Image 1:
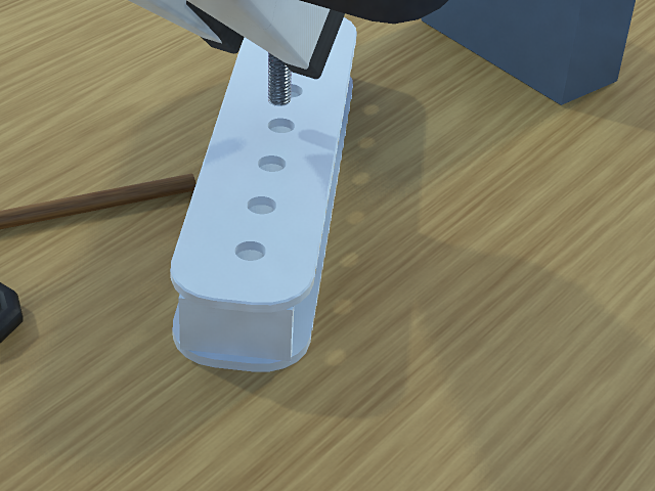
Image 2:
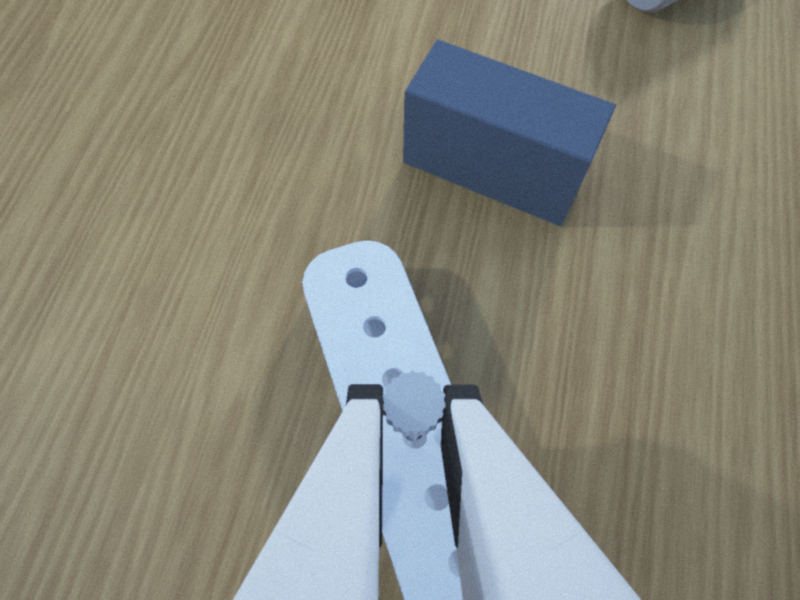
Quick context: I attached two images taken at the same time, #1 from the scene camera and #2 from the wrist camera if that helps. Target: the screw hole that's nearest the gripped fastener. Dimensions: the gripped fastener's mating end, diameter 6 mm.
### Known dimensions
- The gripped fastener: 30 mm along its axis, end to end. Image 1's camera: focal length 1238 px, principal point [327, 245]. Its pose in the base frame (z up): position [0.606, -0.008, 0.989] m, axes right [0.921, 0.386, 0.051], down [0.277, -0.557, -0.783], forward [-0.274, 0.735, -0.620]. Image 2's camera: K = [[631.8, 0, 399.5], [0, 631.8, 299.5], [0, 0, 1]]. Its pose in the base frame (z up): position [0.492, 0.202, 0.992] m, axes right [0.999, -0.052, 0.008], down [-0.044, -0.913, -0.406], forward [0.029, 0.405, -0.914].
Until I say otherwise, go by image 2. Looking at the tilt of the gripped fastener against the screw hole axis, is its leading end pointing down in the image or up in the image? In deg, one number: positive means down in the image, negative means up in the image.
0

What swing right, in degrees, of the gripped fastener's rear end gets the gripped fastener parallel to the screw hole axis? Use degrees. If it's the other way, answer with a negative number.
1

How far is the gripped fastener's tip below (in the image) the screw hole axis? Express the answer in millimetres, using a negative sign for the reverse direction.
0.0
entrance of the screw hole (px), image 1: [281, 125]
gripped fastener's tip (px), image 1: [279, 100]
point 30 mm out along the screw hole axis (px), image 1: [284, 21]
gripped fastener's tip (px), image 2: [413, 430]
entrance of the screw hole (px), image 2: [414, 436]
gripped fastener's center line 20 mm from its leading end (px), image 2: [413, 412]
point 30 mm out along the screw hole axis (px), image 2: [418, 409]
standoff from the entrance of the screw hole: 7.3 mm
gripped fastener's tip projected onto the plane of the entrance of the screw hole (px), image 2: [412, 436]
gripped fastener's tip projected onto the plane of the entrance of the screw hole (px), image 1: [278, 124]
